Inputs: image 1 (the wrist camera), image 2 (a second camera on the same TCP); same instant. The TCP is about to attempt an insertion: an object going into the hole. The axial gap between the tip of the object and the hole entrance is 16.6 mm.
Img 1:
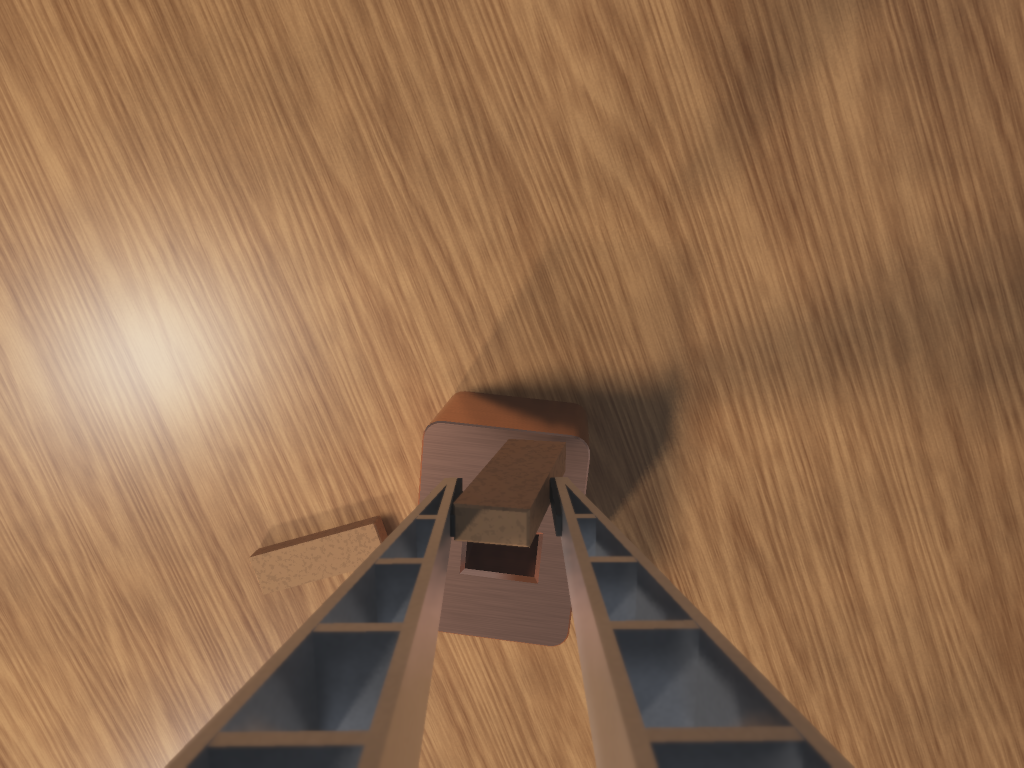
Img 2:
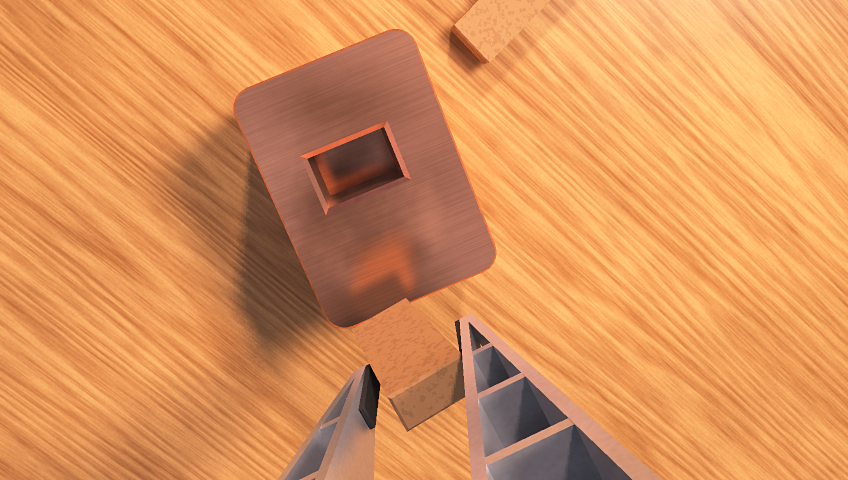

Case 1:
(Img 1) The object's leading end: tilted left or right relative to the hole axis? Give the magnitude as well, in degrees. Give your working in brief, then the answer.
Leading end at (537, 454)
50 mm back along its center line: (493, 521)
If it were straight, that would be at (523, 527)
The difference has a component of 31.1 px left
At about 4.94 px/mm, that's 31.1 / 4.94 = 6.3 mm
Its back end leans asin(6.3 / 50) = 7° that way, so its leading end points right
So: 7 deg right
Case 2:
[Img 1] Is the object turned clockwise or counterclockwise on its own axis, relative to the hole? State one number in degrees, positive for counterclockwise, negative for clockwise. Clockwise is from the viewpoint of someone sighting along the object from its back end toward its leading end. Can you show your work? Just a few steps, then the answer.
Across its leading end, its midline runs from (511, 452) to (564, 455)
Matched to the hole, that would run from (511, 450) to (563, 458)
So it's rolled about 5° counterclockwise
So: +5
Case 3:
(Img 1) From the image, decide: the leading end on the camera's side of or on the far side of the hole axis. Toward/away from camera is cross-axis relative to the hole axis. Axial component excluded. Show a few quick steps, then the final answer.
Leading end at (537, 454), hole at (501, 553)
Gap along the axis ≈ 16.6 mm
Pushed straight in, it lands at (540, 437)
Its miss has a component of 121.9 px towards the camera
Scale that way ≈ 3.12 px/mm
Offset = 121.9 / 3.12 = 39.1 mm
So: Camera's side
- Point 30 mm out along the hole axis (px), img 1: (489, 602)
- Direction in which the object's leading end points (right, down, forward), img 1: [0.21, -0.18, 0.96]
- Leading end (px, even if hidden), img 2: (385, 326)
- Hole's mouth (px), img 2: (356, 168)
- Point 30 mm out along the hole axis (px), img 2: (358, 178)
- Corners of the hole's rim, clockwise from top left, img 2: (306, 159), (384, 127), (404, 177), (328, 208)
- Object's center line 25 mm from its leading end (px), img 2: (405, 353)
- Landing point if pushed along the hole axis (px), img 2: (382, 309)
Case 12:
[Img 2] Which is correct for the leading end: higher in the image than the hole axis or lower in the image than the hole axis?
Lower
